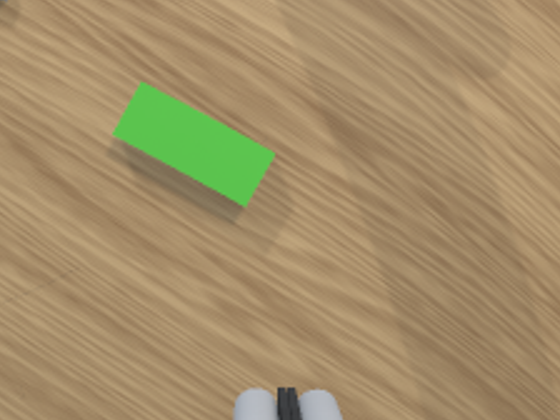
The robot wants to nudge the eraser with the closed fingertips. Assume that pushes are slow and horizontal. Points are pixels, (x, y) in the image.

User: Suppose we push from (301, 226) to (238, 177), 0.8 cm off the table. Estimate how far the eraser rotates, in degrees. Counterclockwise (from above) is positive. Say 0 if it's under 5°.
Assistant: 0
